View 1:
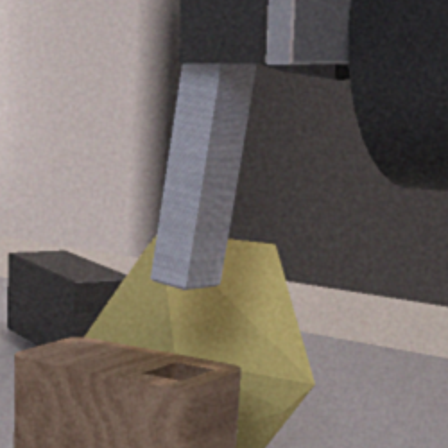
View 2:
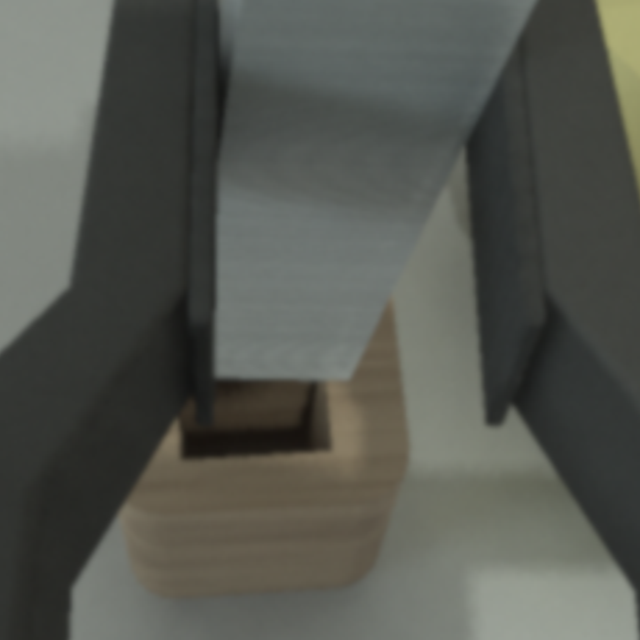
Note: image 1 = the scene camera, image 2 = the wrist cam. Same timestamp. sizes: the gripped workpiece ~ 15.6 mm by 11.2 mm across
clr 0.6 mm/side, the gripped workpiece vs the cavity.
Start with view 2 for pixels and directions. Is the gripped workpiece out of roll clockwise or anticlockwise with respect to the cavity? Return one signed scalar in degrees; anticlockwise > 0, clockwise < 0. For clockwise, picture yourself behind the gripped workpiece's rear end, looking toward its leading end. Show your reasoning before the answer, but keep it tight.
Across its leading end, its midline runs from [198, 323] to [338, 326]
Matched to the cavity, that would run from [198, 328] to [338, 322]
So it's rolled about 4° clockwise
Answer: -4

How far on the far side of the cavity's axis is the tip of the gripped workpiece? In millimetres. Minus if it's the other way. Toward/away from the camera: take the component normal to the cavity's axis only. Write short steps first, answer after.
View 2: leading end at [268, 325], cavity at [253, 402]
View 1: leading end at [185, 284], cavity at [178, 371]
Let g be the gap along the axis, d the offset away from view 2's camera, and s the offset to the right in view 2
s ≈ 1.3 mm
In view 2 it looks 7.6 mm out along the axis: 0.32 g + 0.95 d - 0.01 s = 7.6
In view 1 it looks 22.5 mm out along the axis: 0.97 g + 0.14 d + 0.19 s = 22.5
Solving: g = 22.9 mm, d = 0.3 mm
Answer: 0.3

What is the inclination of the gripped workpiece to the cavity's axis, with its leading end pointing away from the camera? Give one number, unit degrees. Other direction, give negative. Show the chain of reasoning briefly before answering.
If it were straight, the gripped workpiece would be seen about 21° from end-on
It's seen about 17° from end-on
Its rear end leans 21 - 17 = 4° nearer to the camera, so its leading end points further from the camera
Answer: 4
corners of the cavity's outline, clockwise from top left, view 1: [141, 373], [175, 362], [215, 369], [181, 381]
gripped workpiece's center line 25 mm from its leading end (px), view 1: [200, 186]
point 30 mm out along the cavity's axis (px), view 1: [184, 257]
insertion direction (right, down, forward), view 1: [-0.03, 0.94, 0.35]
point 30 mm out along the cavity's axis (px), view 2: [257, 300]
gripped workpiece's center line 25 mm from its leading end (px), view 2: [292, 242]
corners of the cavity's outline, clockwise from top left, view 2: [175, 353], [323, 345], [333, 451], [180, 461]
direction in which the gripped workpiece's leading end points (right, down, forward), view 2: [-0.07, 0.40, 0.91]
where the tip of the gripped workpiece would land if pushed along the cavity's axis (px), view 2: [264, 399]
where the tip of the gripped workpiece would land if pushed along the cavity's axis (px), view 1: [180, 370]

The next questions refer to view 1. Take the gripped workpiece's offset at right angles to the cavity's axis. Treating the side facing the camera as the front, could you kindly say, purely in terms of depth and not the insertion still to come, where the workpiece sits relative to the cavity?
Behind it
